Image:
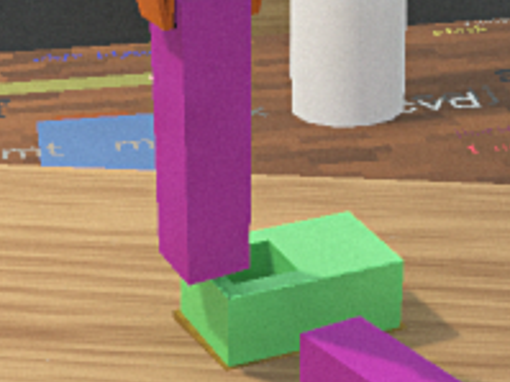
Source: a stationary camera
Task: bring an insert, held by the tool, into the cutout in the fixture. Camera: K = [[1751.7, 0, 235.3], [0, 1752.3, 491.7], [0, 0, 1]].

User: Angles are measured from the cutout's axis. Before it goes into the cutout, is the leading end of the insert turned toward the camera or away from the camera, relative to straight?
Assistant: away

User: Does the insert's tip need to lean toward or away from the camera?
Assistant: It needs to lean toward the camera.

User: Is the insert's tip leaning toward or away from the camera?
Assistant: It's leaning away from the camera.

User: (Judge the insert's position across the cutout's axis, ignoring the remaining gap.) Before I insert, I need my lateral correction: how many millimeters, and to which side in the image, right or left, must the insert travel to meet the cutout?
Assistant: 17.5 mm, right

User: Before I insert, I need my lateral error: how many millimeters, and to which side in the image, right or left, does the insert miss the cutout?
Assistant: 17.5 mm, left

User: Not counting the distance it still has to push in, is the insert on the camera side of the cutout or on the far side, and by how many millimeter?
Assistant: On the camera side, 6.5 mm.
